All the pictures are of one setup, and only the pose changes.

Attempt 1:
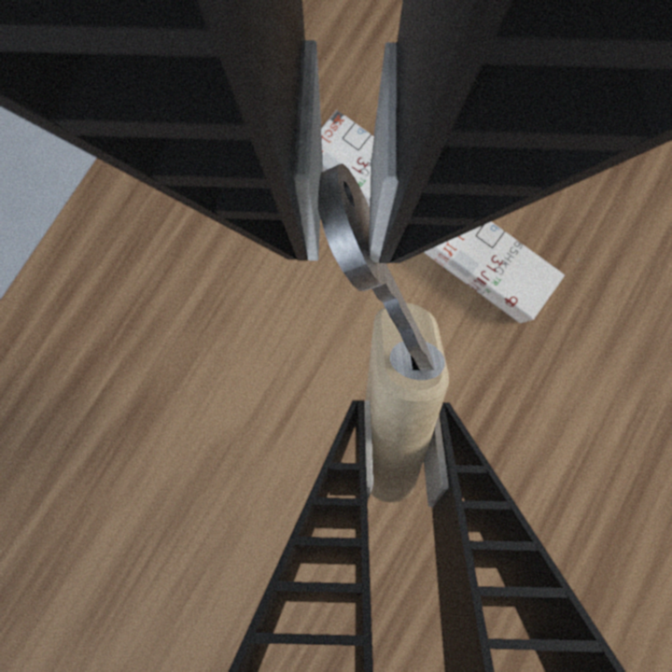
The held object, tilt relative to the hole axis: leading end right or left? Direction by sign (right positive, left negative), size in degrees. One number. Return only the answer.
24.8

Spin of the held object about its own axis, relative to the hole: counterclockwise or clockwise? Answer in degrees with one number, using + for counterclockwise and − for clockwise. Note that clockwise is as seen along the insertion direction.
-0.8

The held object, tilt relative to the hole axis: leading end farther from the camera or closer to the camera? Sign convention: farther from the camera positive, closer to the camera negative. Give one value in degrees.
11.6

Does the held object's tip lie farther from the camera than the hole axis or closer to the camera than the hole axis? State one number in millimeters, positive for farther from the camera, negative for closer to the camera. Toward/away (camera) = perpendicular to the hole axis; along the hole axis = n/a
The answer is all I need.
-3
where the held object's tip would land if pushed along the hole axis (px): (427, 370)

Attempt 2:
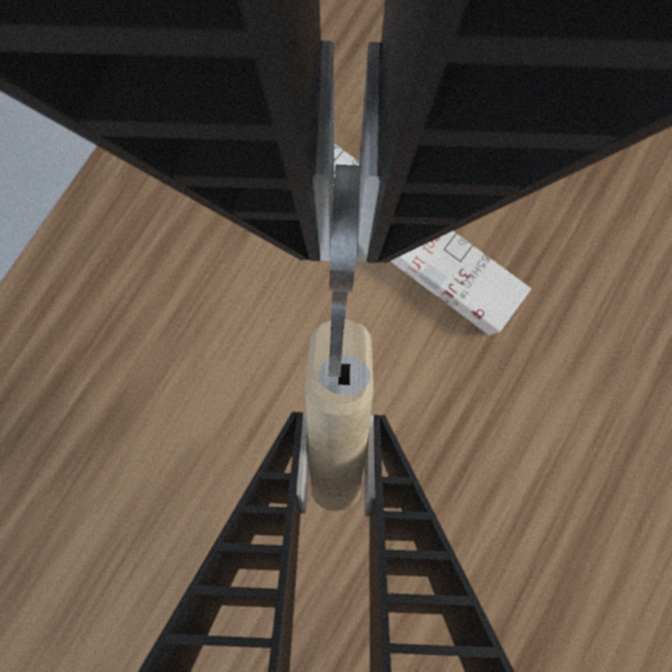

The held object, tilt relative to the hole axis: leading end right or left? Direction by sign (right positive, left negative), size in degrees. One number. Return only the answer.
-1.7

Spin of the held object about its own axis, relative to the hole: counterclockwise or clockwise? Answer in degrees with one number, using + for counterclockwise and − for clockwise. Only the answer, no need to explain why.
0.0

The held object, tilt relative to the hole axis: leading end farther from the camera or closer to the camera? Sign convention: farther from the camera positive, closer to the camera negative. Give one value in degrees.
5.8

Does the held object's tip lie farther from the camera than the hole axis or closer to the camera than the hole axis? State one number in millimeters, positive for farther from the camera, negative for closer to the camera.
-2
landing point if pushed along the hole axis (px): (334, 380)

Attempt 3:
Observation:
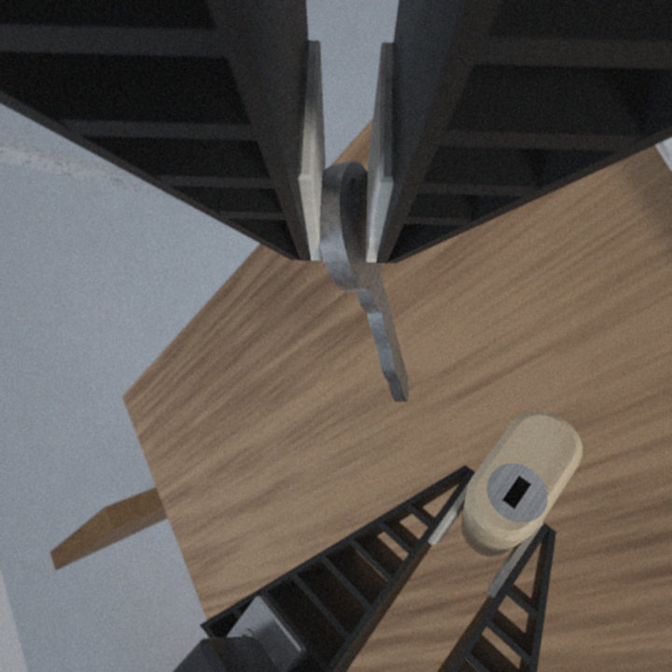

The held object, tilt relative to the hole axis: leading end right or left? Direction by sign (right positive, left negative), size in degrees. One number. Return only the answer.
8.8

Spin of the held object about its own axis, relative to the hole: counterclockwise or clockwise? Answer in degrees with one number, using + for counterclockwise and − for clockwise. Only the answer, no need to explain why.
30.4

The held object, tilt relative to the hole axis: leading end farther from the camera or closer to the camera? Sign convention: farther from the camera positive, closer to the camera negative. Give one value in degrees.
-19.1

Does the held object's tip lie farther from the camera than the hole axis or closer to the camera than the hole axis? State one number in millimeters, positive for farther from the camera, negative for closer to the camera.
11
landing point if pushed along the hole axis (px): (408, 427)

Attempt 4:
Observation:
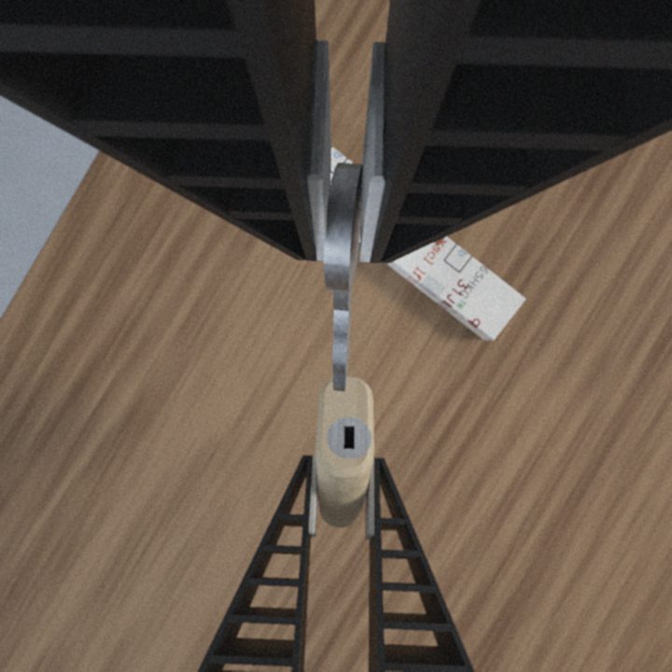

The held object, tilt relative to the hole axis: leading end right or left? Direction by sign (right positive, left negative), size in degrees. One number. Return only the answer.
0.5

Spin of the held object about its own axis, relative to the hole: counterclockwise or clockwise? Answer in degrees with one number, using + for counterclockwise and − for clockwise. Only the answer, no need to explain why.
-6.5

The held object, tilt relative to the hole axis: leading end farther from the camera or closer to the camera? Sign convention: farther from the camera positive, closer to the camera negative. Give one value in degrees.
-7.4

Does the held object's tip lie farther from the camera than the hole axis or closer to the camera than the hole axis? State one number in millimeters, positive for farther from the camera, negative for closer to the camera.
-1
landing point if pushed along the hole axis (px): (337, 440)

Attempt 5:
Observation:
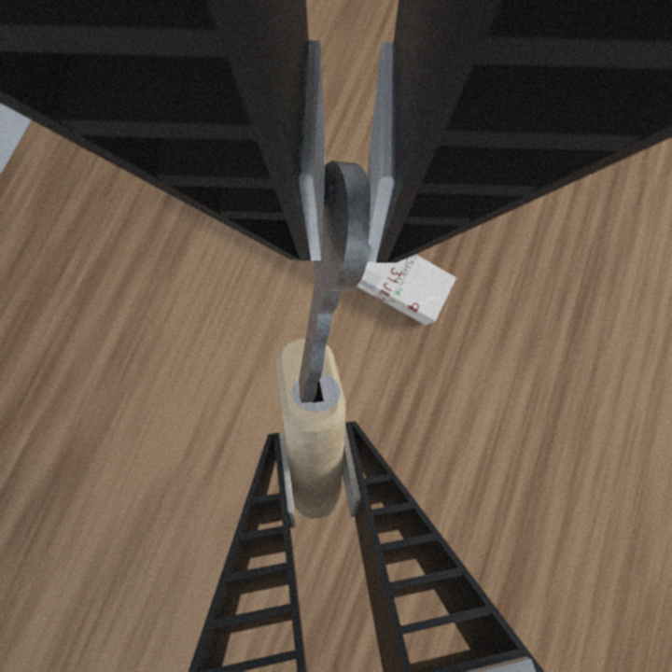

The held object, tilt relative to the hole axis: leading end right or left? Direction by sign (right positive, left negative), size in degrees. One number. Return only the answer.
-9.3

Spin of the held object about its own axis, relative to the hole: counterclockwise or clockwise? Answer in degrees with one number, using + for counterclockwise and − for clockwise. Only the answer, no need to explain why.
4.1

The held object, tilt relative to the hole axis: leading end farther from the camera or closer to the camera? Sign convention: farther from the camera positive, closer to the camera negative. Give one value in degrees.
-5.0

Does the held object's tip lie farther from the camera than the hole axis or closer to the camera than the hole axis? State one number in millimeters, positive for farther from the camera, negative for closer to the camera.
-12
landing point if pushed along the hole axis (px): (307, 431)

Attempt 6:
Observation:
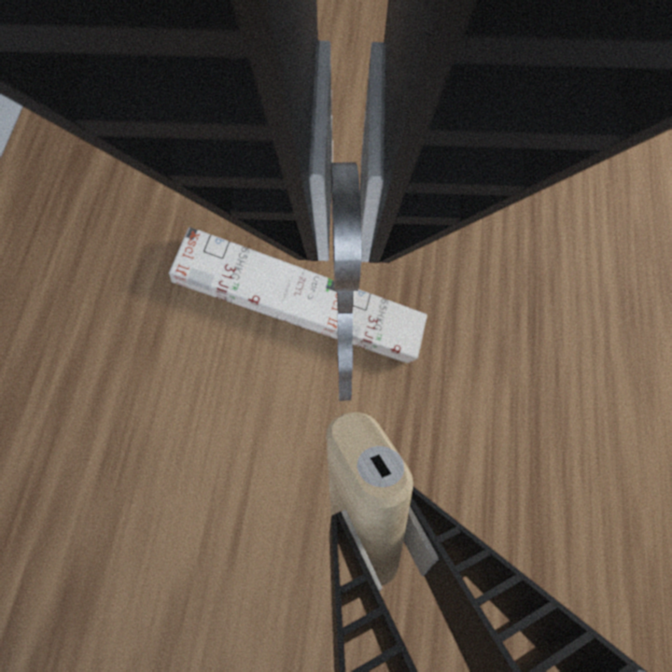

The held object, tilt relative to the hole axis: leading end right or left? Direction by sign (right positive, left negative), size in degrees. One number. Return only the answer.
-0.5

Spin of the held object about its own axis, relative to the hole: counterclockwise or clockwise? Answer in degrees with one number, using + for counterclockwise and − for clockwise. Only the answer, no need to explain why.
-22.7

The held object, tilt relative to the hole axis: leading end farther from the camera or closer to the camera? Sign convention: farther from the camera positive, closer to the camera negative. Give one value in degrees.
0.3

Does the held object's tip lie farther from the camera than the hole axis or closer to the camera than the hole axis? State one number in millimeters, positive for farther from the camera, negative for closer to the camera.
-3
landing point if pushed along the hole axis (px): (346, 472)
